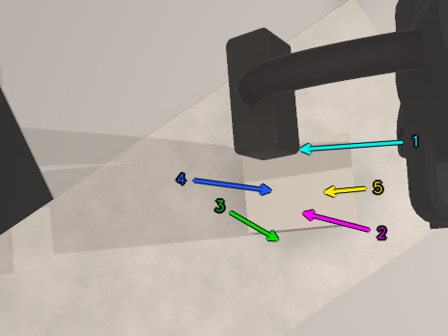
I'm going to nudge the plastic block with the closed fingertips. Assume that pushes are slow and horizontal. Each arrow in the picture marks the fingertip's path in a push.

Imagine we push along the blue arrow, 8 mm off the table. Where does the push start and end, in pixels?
From (194, 180) to (269, 190)

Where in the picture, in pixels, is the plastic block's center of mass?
(298, 189)

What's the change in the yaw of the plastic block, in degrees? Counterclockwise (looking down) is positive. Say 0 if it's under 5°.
0
